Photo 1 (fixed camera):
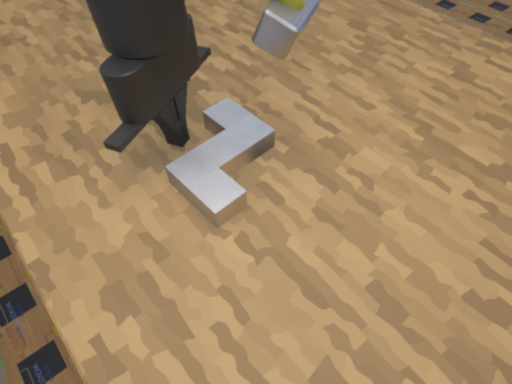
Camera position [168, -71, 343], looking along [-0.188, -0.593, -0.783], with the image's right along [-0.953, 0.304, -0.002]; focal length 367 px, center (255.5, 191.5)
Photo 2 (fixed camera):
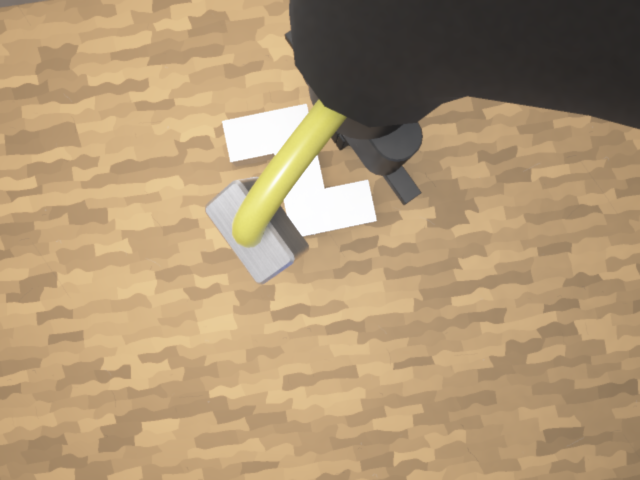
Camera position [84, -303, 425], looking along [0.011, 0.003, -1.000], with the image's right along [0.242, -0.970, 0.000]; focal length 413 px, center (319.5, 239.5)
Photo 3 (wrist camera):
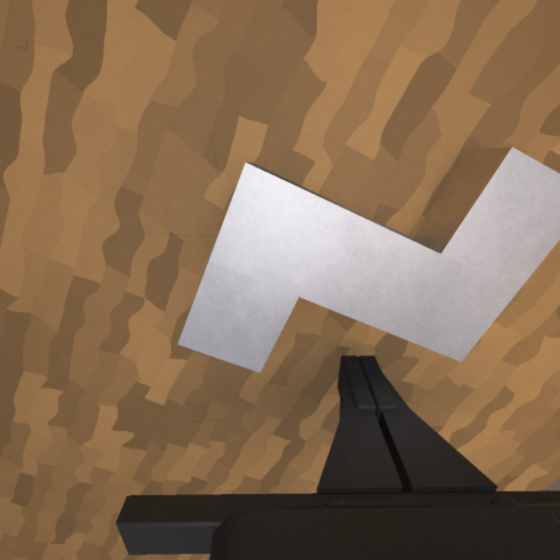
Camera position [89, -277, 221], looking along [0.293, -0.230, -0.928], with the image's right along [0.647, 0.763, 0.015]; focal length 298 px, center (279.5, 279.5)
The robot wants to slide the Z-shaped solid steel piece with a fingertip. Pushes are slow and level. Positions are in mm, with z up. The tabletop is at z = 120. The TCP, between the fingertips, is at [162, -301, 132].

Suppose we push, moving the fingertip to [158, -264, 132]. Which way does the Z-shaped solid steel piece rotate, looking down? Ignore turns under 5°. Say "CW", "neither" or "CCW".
CCW

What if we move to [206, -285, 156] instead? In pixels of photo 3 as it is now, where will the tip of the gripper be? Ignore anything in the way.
[492, 476]

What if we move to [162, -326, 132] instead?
[302, 405]

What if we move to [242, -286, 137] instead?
[497, 476]

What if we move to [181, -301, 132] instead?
[384, 402]

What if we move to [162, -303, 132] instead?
[351, 374]

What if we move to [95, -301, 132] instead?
[227, 233]
